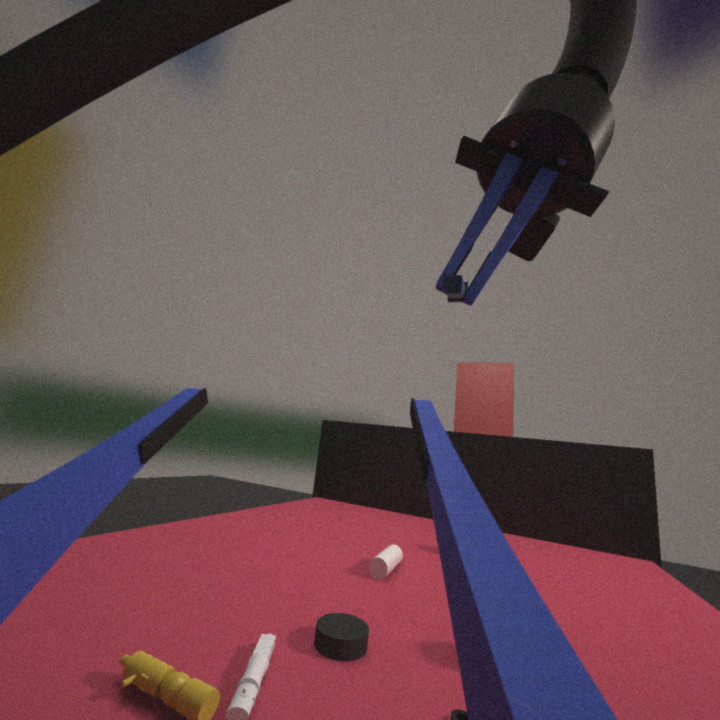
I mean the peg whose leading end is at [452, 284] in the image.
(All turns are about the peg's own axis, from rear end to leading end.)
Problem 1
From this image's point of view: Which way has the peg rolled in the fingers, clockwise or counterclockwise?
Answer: counterclockwise
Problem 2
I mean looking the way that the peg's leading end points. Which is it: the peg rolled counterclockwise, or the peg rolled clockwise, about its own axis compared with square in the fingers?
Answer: clockwise
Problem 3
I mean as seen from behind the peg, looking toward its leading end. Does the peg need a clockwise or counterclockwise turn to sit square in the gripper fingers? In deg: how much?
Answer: 27° counterclockwise
